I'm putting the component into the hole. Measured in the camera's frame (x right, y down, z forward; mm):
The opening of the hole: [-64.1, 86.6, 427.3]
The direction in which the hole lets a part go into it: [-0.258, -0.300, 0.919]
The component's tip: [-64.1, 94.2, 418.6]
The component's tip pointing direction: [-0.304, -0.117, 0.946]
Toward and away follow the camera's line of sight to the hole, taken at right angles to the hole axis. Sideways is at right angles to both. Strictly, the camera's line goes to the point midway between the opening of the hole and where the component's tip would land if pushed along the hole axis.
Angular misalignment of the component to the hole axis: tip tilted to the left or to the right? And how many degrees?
left, 5 degrees

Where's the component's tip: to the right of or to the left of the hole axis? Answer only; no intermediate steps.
left

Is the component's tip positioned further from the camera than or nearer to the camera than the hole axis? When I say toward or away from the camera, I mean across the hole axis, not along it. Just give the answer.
further

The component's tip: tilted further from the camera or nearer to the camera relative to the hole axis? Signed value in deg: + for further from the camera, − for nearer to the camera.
10
